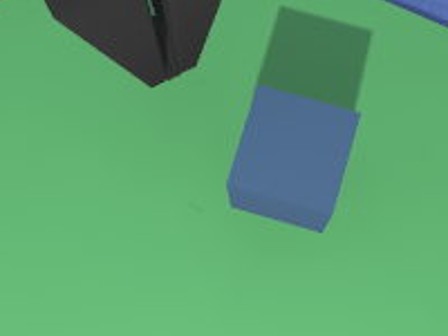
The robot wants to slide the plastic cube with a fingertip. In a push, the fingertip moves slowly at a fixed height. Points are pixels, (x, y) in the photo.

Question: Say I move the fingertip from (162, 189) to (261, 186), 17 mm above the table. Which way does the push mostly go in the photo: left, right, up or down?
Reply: right

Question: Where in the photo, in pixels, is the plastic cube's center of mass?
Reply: (291, 163)

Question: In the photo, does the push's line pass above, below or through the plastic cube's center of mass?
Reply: Below it

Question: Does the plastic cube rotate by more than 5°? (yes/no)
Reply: yes
